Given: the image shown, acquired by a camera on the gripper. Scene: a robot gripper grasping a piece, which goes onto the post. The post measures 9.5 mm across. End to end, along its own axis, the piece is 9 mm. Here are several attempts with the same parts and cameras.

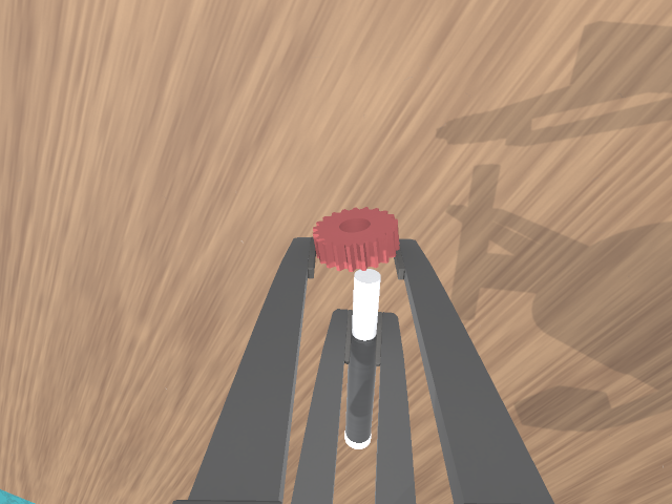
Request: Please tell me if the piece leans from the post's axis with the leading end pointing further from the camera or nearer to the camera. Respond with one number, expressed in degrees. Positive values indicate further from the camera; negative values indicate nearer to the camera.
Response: 0
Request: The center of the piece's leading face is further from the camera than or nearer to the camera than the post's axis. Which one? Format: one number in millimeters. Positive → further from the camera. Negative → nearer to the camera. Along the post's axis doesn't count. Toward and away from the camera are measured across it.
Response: -2.6
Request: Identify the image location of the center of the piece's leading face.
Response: (357, 249)
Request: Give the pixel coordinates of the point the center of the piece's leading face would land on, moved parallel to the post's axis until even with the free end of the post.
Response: (356, 279)
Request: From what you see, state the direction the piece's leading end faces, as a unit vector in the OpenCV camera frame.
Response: [0.13, 0.87, 0.47]

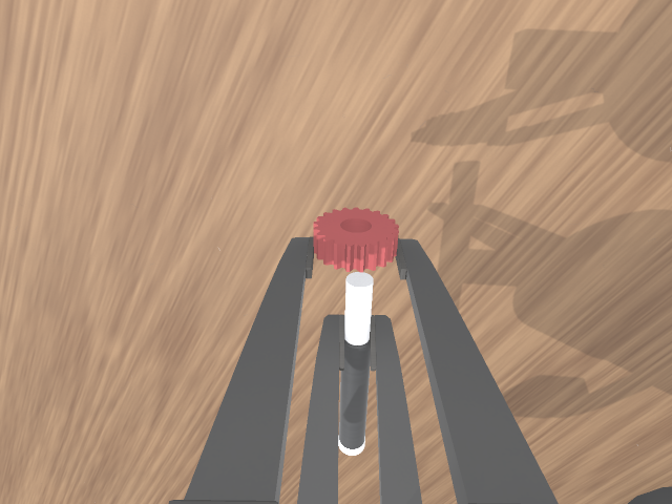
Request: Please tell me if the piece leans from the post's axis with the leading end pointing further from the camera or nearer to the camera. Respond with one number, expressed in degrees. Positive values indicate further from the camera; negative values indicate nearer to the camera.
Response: 0
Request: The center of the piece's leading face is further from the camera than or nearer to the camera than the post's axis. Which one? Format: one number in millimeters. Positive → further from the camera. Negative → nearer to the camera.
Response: 1.2
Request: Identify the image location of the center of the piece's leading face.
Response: (355, 249)
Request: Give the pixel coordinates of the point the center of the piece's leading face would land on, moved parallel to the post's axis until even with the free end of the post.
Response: (353, 277)
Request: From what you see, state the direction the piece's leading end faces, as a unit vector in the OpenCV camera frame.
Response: [-0.02, 0.87, 0.49]

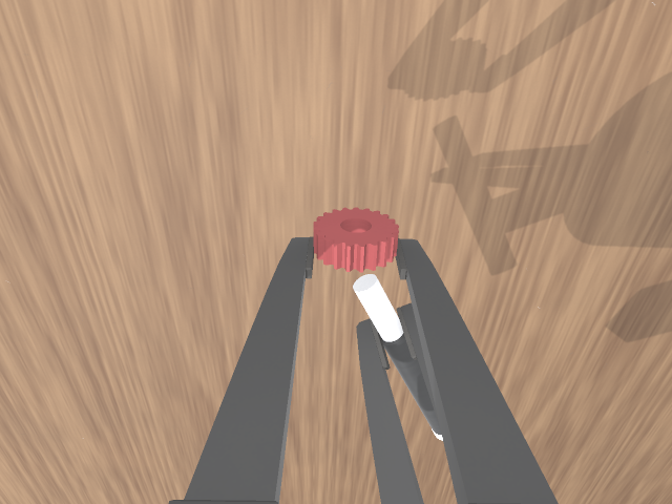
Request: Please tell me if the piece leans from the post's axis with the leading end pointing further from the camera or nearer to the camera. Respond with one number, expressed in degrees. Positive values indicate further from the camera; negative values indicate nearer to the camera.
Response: 7
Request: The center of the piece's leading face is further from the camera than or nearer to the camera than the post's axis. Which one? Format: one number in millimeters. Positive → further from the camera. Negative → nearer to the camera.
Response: -3.6
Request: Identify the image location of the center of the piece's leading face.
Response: (355, 249)
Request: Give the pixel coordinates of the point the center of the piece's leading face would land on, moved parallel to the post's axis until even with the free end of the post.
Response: (373, 283)
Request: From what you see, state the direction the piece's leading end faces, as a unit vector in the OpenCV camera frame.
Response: [-0.02, 0.87, 0.49]

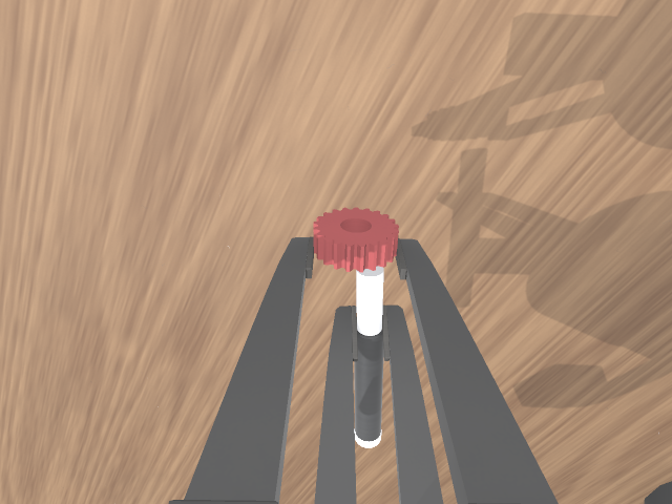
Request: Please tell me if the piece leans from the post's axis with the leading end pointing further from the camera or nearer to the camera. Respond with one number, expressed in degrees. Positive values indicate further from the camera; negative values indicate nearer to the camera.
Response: 0
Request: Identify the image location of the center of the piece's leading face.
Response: (355, 249)
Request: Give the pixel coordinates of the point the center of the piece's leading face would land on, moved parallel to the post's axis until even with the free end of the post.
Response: (355, 269)
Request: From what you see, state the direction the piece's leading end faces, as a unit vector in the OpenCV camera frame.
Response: [-0.02, 0.87, 0.49]

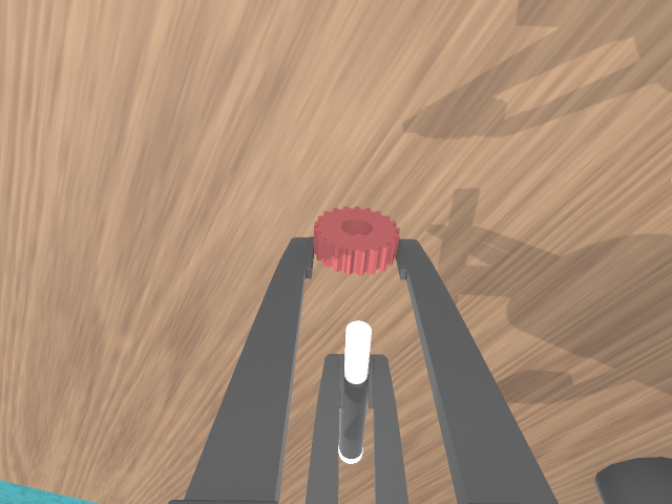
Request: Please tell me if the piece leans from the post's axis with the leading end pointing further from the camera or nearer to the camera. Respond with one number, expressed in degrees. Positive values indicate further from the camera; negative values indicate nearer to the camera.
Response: -4
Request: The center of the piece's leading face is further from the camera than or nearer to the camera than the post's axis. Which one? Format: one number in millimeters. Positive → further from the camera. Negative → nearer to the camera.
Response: 8.1
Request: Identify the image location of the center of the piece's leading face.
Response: (354, 250)
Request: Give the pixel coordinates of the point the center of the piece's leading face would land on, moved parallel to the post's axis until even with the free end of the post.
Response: (351, 313)
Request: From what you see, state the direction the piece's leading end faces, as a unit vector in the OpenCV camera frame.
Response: [-0.06, 0.83, 0.55]

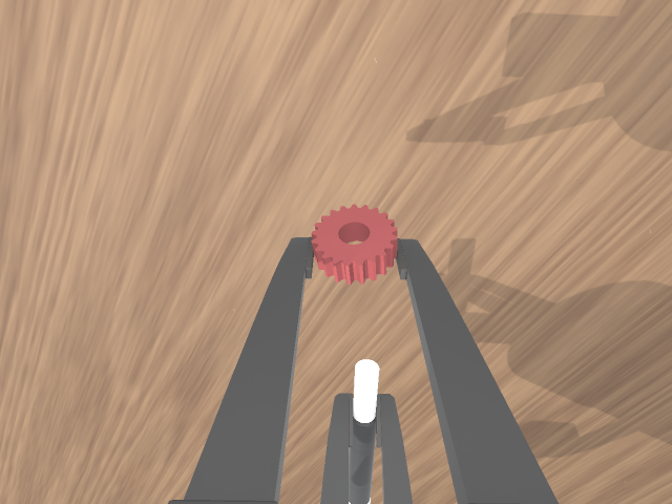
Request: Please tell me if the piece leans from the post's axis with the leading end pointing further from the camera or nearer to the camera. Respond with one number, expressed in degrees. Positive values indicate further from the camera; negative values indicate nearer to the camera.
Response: 17
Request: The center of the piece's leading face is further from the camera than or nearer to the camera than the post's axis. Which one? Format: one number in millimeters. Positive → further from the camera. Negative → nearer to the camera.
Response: 3.1
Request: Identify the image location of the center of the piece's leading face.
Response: (355, 251)
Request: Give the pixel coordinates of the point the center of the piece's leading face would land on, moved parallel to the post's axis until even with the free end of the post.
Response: (351, 361)
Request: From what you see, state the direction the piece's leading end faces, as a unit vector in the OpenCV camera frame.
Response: [0.09, 0.70, 0.71]
